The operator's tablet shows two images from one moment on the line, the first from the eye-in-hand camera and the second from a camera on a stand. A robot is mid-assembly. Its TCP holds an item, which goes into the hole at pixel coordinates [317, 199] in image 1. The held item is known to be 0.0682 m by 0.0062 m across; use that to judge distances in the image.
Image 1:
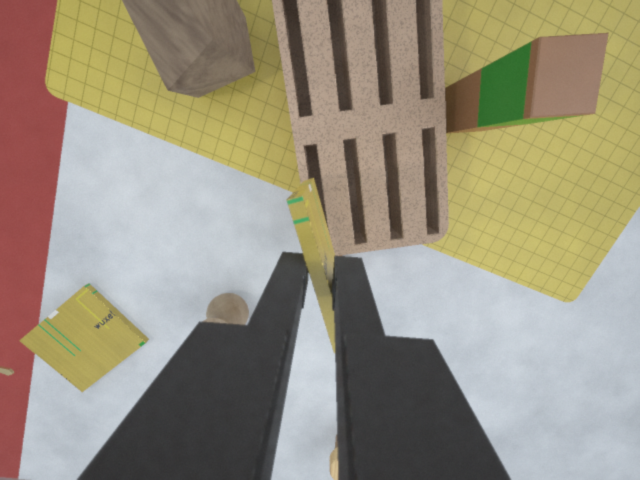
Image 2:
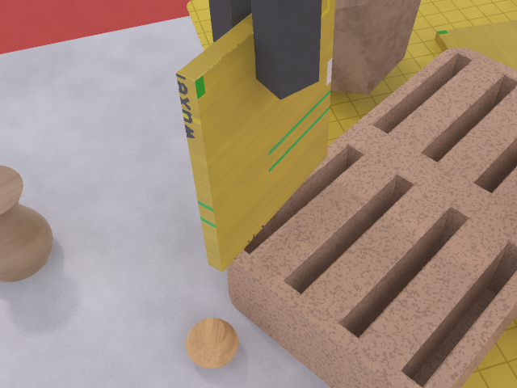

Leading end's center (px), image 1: [323, 230]
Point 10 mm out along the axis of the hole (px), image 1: [317, 201]
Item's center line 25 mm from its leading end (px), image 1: [322, 240]
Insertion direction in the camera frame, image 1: [-0.02, -0.27, 0.96]
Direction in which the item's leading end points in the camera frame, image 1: [0.02, -0.28, 0.96]
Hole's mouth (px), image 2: [302, 194]
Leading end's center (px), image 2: [271, 206]
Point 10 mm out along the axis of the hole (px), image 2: [303, 177]
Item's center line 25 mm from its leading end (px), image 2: [270, 158]
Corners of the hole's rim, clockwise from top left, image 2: [233, 240], [348, 143], [364, 153], [249, 253]
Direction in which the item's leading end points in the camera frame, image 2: [0.04, 0.67, 0.74]
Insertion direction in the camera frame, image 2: [0.01, 0.66, 0.75]
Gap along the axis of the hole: 10.4 mm
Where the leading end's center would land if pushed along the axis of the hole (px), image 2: [271, 223]
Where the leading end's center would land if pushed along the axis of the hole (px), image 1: [323, 226]
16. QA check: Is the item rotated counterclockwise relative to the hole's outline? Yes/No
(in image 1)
Yes
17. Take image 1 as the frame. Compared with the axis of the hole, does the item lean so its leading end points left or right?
Right
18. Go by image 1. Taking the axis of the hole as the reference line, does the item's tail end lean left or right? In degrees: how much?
2.1 degrees left
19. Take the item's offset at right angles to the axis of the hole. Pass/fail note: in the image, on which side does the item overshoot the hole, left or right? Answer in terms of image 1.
Right
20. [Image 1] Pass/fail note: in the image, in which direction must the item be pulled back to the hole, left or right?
Left
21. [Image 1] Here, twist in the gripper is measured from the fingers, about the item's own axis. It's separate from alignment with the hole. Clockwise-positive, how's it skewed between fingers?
-19.7°
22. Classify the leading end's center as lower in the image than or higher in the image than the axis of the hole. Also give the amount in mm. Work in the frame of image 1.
19.0 mm lower
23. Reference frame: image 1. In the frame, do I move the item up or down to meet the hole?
up
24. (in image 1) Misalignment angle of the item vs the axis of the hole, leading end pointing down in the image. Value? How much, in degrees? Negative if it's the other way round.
-0.6
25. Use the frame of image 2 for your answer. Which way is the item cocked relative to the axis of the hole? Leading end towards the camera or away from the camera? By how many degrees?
1.2 degrees towards
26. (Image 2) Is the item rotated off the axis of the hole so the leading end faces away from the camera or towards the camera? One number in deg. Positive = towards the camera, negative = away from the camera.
1.2
